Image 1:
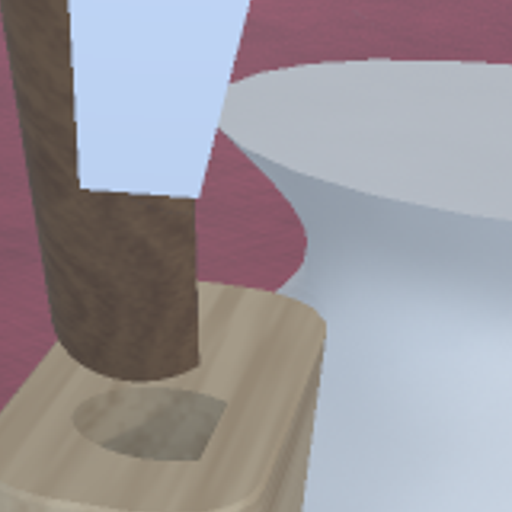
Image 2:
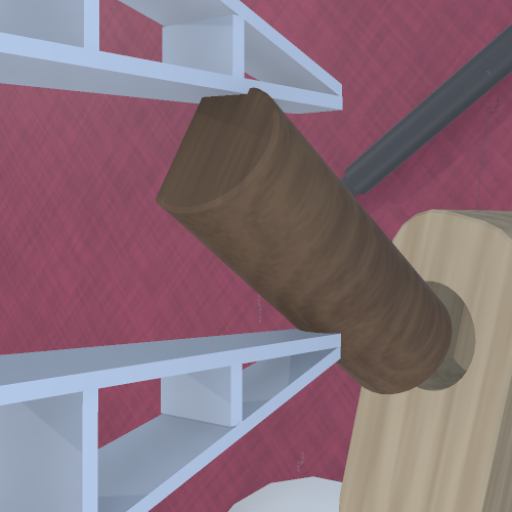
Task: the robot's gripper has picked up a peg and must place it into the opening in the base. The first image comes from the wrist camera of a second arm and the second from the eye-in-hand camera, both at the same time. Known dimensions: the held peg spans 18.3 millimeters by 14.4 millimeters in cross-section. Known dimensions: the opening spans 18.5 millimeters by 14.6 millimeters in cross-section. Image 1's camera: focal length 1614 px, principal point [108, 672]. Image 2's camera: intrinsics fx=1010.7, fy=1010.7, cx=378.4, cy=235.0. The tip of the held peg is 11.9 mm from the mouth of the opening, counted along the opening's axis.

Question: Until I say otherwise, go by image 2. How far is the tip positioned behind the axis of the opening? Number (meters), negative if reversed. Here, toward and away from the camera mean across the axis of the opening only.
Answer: -0.0027

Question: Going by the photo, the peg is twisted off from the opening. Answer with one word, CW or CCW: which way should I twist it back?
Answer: CW

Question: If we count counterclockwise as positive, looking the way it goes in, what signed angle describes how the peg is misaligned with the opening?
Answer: 14°
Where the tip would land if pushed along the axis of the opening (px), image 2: [442, 335]
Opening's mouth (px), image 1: [163, 422]

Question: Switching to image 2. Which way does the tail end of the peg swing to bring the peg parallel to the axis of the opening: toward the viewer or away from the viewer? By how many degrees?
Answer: 14° away

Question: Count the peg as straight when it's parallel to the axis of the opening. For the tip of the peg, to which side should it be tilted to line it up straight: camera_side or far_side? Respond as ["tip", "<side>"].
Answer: ["tip", "camera_side"]
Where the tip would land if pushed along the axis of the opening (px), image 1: [136, 422]
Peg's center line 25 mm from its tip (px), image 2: [324, 264]
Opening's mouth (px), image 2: [429, 335]
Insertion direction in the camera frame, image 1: [-0.06, 0.84, 0.53]

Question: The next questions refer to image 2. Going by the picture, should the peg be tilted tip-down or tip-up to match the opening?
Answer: tip-up
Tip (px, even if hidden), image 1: [144, 308]
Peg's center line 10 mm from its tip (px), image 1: [138, 238]
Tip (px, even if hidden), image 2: [399, 341]
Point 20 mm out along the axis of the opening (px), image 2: [353, 347]

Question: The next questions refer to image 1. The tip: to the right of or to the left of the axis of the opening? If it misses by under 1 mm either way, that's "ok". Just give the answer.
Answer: Left
